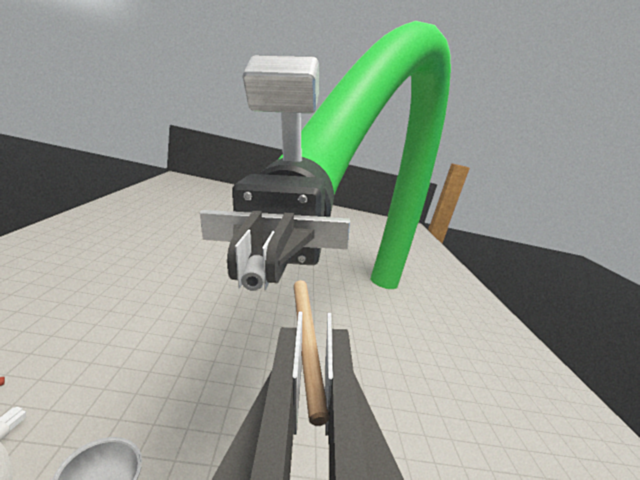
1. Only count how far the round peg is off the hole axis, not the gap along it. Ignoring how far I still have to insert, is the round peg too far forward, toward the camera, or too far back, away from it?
It's too far forward.

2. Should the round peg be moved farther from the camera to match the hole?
Yes

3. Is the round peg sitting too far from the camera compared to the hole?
No

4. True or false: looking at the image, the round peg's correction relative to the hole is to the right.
False

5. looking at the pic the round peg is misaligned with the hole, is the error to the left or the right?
to the right

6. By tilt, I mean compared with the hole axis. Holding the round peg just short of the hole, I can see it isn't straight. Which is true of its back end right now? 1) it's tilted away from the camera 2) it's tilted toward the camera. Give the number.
1

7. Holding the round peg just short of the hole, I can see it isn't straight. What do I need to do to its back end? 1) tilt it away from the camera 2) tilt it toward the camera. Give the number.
2

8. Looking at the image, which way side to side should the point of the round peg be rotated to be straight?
Right

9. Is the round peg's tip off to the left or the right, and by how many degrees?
The left, 6.5°
